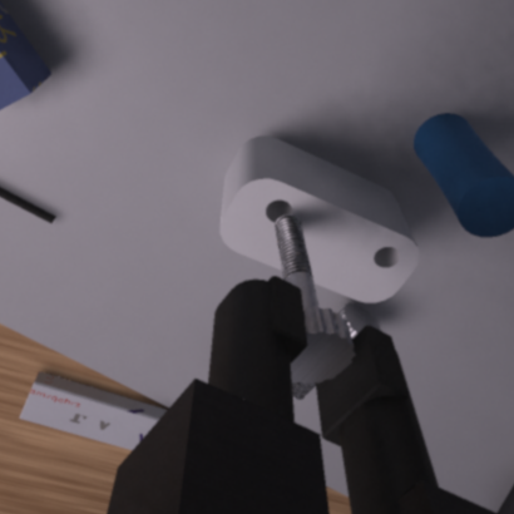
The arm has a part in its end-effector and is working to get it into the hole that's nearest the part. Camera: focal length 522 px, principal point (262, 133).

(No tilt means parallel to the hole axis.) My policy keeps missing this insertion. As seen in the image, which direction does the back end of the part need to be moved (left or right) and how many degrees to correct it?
Left, 4 degrees
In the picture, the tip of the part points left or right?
left
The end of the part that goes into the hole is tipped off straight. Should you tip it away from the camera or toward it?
away
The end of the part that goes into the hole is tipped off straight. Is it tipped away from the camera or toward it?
toward
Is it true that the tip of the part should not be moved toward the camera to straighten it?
Yes
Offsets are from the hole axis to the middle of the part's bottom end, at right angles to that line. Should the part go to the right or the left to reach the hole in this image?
The left
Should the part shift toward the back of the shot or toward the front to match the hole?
Toward the front
